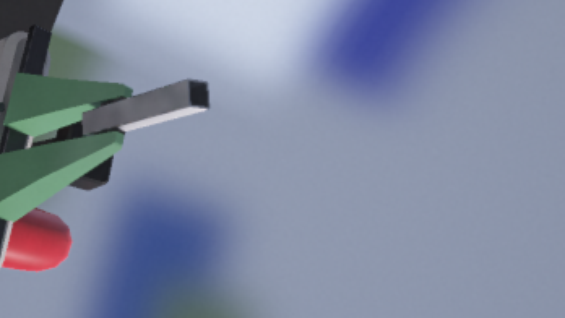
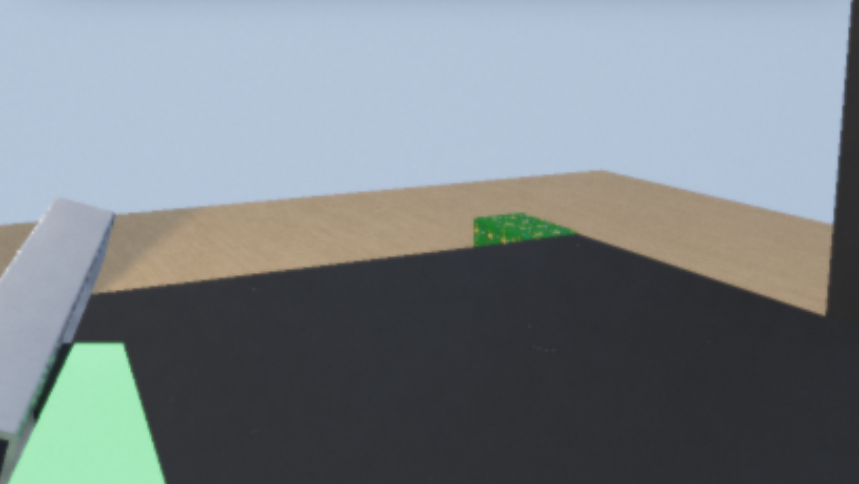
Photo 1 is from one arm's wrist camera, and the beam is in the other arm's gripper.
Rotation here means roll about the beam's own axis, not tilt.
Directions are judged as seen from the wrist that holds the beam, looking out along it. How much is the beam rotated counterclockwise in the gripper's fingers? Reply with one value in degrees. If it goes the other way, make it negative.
-16
